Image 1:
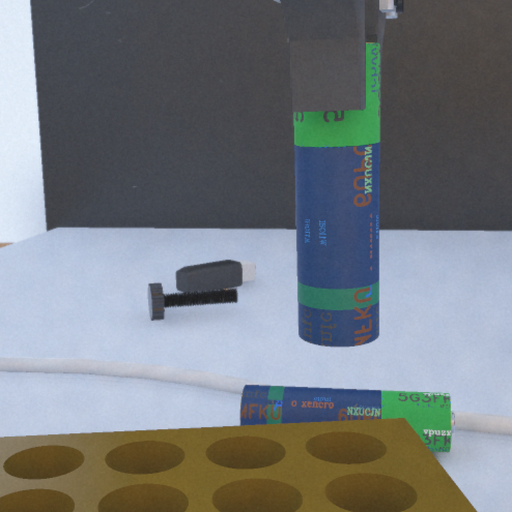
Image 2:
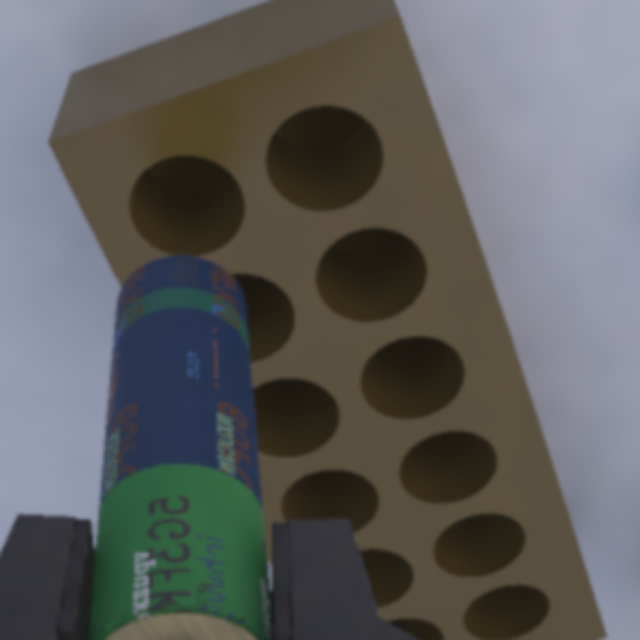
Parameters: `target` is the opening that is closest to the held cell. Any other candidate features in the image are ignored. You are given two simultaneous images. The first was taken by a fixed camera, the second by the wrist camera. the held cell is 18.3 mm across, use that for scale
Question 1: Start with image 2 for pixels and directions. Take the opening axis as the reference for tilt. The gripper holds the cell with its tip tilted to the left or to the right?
The tip is tilted to the left.
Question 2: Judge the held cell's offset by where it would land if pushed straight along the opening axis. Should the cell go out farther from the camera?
No
